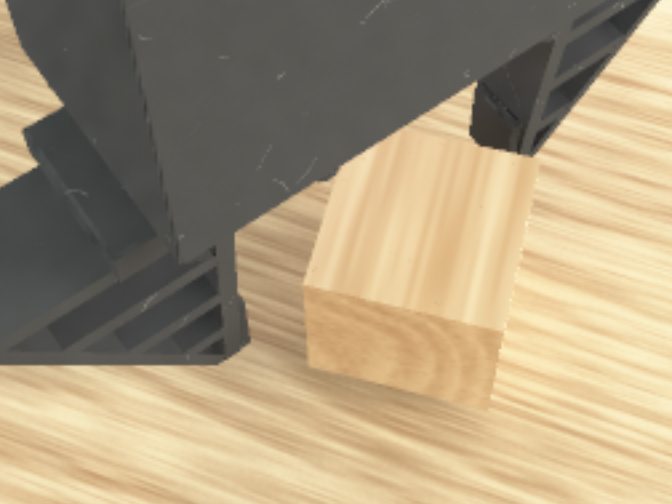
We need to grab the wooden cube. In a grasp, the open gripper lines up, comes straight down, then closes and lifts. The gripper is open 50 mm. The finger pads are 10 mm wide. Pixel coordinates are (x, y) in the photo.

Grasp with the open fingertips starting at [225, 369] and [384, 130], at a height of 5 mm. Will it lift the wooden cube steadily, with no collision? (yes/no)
no
